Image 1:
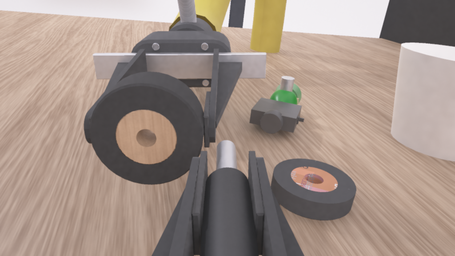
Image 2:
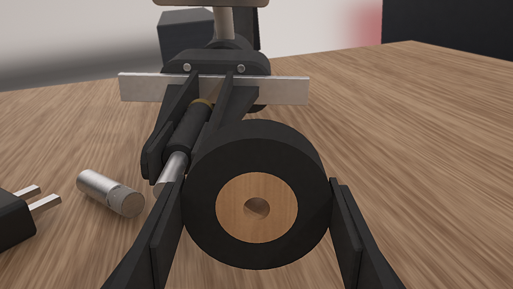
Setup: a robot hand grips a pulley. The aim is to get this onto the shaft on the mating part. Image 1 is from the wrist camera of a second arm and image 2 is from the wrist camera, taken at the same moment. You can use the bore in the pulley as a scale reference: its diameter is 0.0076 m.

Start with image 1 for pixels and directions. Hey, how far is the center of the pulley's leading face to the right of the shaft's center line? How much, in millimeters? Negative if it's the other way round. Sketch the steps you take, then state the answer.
Leading end at (146, 138), shaft at (226, 148)
Gap along the axis ≈ 0.1 mm
Pushed straight on, it lands at (146, 138)
Its miss has a component of 80.3 px left
Scale that way ≈ 2.64 px/mm
Offset = 80.3 / 2.64 = 30.4 mm
=> -30.4
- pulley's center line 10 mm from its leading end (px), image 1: (151, 127)
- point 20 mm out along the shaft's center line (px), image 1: (225, 127)
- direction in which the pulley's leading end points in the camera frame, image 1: [0.02, 0.41, -0.91]
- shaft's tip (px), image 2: (164, 192)
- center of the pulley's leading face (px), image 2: (257, 181)
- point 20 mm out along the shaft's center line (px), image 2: (147, 228)
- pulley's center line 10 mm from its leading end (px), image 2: (256, 197)
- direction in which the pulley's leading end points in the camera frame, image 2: [0.01, -0.38, 0.92]
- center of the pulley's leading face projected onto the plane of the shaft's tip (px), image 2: (257, 181)
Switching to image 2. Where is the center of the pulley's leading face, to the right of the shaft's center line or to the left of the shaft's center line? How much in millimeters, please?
28.1 mm right
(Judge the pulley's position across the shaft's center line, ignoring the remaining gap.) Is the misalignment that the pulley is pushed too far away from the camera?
No
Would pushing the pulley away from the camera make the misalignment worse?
No
